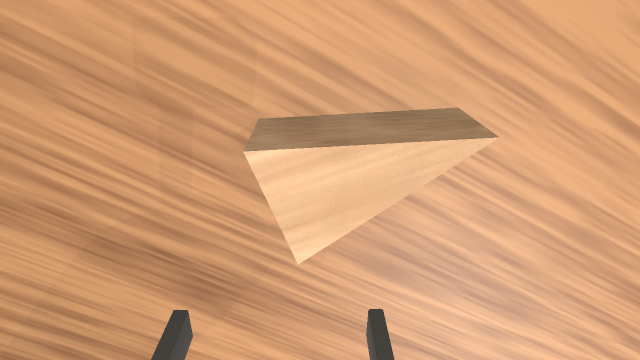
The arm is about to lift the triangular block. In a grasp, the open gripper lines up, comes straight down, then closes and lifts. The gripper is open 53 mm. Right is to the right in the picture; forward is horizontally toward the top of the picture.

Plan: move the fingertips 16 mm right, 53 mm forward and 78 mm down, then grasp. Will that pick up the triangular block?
No

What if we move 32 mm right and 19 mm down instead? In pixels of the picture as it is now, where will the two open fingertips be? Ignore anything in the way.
[299, 278] and [449, 278]

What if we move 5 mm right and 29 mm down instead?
[226, 261] and [368, 261]
